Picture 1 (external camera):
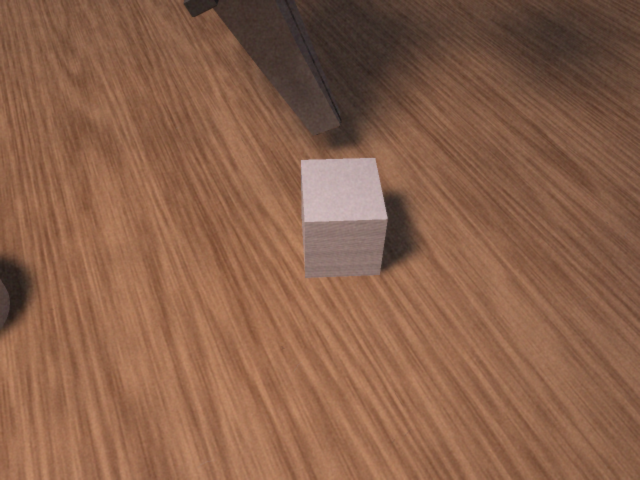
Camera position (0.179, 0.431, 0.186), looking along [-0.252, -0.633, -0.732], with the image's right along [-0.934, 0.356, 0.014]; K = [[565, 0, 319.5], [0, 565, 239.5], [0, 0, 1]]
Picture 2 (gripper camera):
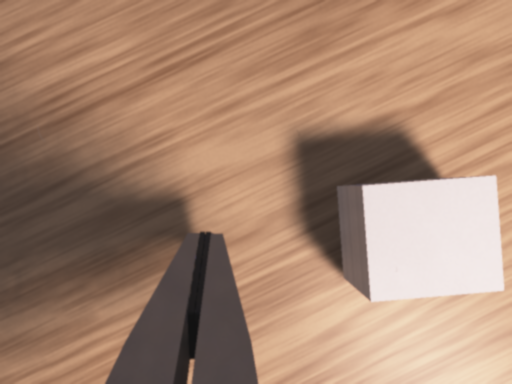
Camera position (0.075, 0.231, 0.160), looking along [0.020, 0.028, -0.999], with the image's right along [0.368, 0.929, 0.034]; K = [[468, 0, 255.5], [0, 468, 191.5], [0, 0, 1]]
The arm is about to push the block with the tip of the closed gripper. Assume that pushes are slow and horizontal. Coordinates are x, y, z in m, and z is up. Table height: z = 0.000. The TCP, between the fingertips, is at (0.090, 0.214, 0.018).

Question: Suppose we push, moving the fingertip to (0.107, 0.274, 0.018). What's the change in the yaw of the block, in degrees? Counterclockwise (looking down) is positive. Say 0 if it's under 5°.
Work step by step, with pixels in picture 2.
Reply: The push goes from (206, 251) to (410, 232).
In picture 2, it goes mostly right.
The center of mass is at (411, 232).
The push's line passes through the center of mass.
Pushing right, through the center of mass, slides it with almost no turn.
Answer: 0
